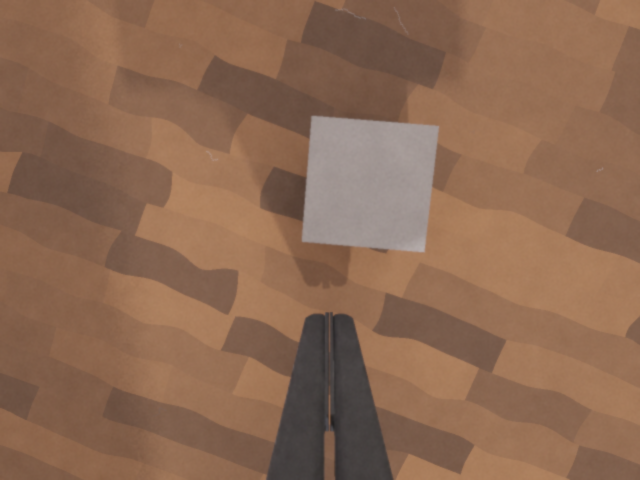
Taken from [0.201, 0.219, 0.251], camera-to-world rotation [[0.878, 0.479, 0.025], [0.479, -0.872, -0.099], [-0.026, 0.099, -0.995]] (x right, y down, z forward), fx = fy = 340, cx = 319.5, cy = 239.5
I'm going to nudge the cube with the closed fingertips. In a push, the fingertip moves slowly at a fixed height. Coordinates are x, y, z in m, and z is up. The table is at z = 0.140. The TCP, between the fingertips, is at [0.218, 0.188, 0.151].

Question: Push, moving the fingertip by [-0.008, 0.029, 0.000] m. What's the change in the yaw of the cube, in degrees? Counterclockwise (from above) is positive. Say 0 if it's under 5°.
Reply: 0

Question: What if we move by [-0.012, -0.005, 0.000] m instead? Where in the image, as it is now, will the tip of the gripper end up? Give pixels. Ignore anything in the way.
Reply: [286, 318]

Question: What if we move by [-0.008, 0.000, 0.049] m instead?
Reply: [285, 402]

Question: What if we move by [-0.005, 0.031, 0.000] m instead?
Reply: [364, 222]
